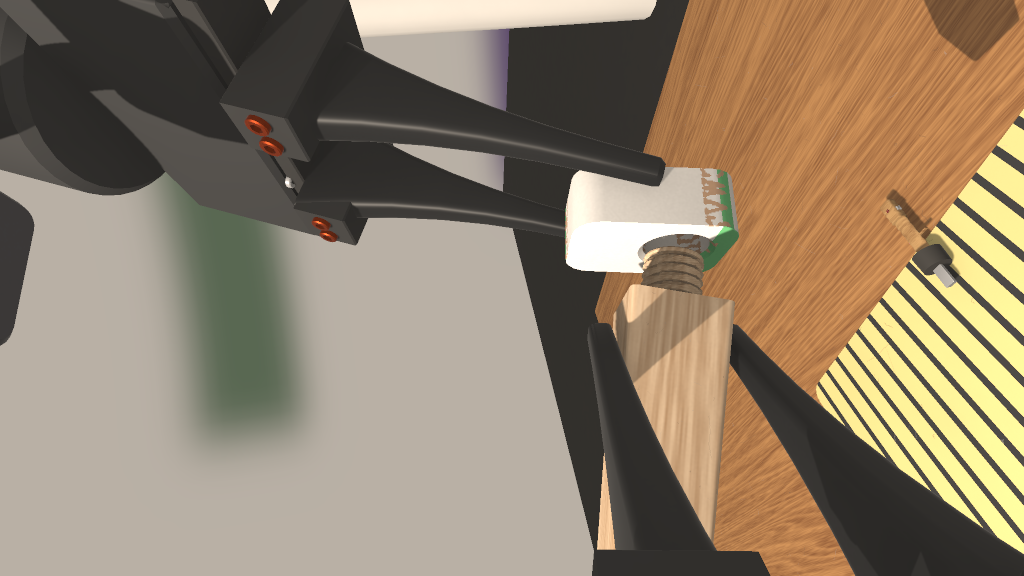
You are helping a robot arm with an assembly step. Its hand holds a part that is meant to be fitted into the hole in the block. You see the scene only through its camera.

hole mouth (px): (675, 251)
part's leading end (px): (673, 258)
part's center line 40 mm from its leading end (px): (661, 404)
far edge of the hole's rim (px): (676, 264)
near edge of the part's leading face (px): (672, 246)
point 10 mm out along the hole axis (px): (678, 285)
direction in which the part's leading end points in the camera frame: [0.18, -0.92, 0.36]
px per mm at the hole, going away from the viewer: 1.6
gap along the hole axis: 1.2 mm
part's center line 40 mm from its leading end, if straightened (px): (685, 407)
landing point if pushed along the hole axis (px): (673, 254)
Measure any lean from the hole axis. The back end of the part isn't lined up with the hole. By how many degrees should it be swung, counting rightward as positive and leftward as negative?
+7.8°
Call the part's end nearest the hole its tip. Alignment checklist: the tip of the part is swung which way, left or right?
right
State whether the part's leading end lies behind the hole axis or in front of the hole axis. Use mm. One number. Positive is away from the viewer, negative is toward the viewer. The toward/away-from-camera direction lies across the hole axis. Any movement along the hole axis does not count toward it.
+2.1
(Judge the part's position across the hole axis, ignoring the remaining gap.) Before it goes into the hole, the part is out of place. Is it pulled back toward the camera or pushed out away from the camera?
Pushed out
